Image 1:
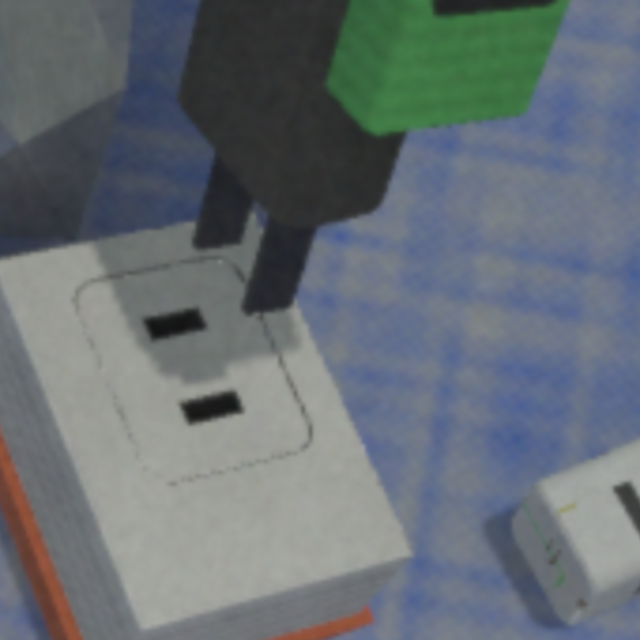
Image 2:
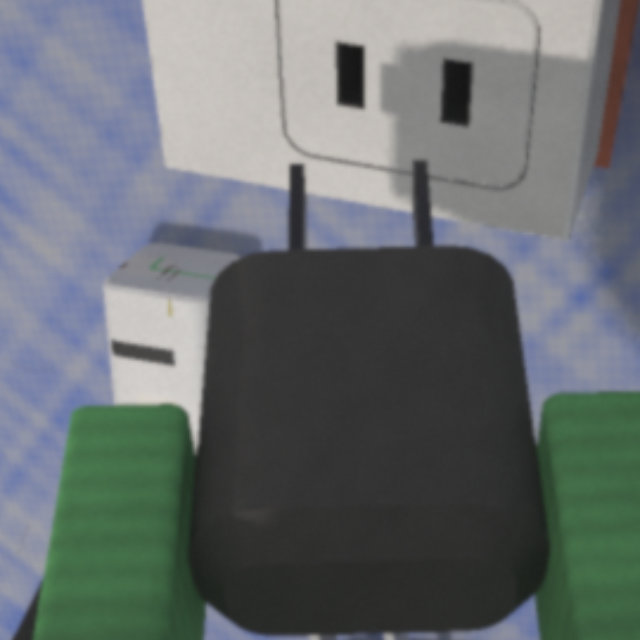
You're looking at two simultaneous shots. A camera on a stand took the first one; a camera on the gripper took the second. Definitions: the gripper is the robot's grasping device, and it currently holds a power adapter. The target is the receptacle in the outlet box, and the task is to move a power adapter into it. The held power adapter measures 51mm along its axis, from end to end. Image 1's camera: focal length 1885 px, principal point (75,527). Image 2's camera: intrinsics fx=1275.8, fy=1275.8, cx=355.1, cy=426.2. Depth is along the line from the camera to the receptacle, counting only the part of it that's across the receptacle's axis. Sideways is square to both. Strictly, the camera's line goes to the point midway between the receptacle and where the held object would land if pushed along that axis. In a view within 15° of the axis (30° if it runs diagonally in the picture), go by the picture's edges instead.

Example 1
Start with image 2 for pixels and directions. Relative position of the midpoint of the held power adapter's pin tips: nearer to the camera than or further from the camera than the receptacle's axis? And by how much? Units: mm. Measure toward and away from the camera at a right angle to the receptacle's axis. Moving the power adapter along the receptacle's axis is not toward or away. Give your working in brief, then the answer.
Image 2: leading end at (359,183), receptacle at (403,84)
Image 1: leading end at (240,278), receptacle at (193,365)
Let g be the gap along the axis, d the offset away from image 2's camera, and s the offset to the right in image 2
s ≈ 1.0 mm
In image 2 it looks 11.0 mm out along the axis: 0.57 g + 0.82 d = 11.0
In image 1 it looks -0.3 mm across the axis (right is positive): 0.91 d - 0.41 s = -0.3
Solving: g = 19.1 mm, d = 0.1 mm
Final answer: further, 0.1 mm

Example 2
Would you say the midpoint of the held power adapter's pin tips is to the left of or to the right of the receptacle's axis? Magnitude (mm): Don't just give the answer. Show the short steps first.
Leading end at (359,183), receptacle at (403,84)
Gap along the axis ≈ 19.3 mm
Pushed straight in, it lands at (410,89)
Its miss has a component of 8.6 px to the right
Scale that way ≈ 8.72 px/mm
Offset = 8.6 / 8.72 = 1.0 mm
Final answer: right, 1.0 mm

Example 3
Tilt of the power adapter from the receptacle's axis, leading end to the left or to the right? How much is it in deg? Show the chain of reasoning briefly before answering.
Leading end at (359,183)
50 mm back along its center line: (369,585)
If it were straight, that would be at (167,536)
The difference has a component of 200.0 px to the right
At about 12.49 px/mm, that's 200.0 / 12.49 = 16.0 mm
Its back end leans asin(16.0 / 50) = 19° that way, so its leading end points to the left
Final answer: left, 19 deg
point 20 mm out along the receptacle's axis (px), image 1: (241,281)
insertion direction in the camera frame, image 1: [-0.23, 0.43, 0.87]
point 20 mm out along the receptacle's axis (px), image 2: (349,182)
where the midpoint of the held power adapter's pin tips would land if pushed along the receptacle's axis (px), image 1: (194,358)

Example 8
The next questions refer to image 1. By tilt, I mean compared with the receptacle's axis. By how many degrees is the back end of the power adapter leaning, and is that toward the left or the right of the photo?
11°, toward the left.
